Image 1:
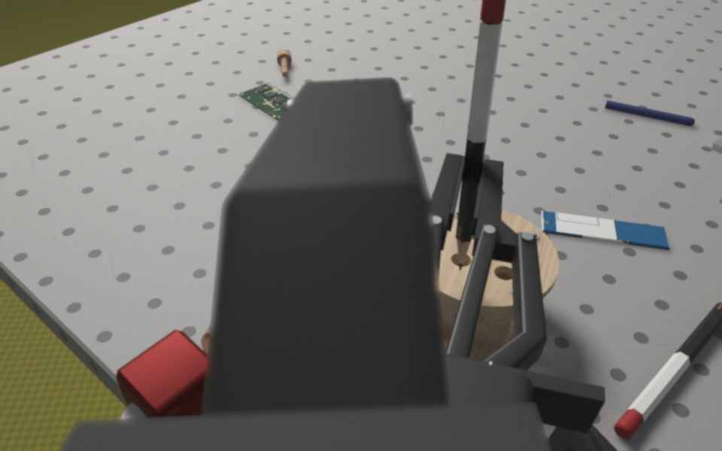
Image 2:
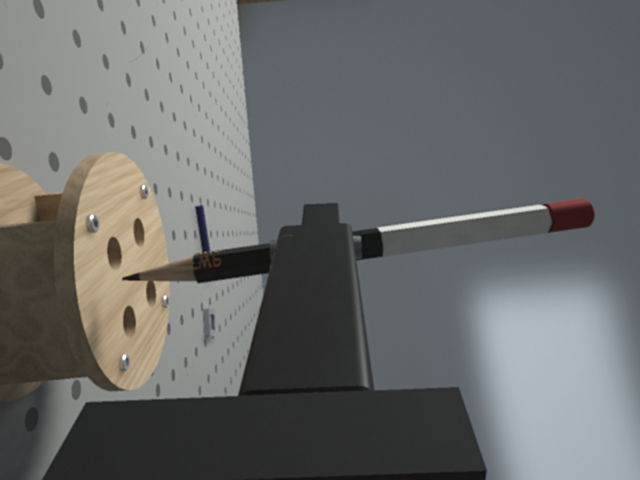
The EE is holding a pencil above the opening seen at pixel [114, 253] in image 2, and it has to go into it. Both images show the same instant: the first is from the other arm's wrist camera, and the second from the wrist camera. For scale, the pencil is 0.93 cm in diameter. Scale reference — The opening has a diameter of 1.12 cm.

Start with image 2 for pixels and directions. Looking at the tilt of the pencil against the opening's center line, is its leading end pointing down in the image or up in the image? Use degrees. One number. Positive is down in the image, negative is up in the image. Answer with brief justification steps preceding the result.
Leading end at (122, 279)
50 mm back along its center line: (289, 255)
If it were straight, that would be at (290, 263)
The difference has a component of 8.7 px up in the image
At about 3.33 px/mm, that's 8.7 / 3.33 = 2.6 mm
Its back end leans asin(2.6 / 50) = 3° that way, so its leading end points down in the image
Answer: 3
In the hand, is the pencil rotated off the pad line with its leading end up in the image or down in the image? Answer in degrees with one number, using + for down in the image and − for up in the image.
2
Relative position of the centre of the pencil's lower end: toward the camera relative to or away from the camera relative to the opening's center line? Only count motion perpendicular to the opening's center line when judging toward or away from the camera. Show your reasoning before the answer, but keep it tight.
Image 2: leading end at (122, 279), opening at (114, 253)
Image 1: leading end at (460, 270), opening at (461, 259)
Let g be the gap along the axis, d the offset away from image 2's camera, and s the offset downward in image 2
s ≈ 8.1 mm
In image 2 it looks 1.4 mm out along the axis: 0.92 g + 0.38 d - 0.01 s = 1.4
In image 1 it looks 0.3 mm across the axis (right is positive): 0.49 d + 0.87 s = 0.3
Solving: g = 7.3 mm, d = -13.8 mm
Answer: toward
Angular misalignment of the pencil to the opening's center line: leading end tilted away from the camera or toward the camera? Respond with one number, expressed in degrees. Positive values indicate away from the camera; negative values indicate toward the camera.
-3
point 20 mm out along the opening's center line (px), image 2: (176, 248)
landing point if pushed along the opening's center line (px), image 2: (97, 281)
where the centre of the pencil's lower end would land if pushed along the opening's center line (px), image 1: (458, 279)
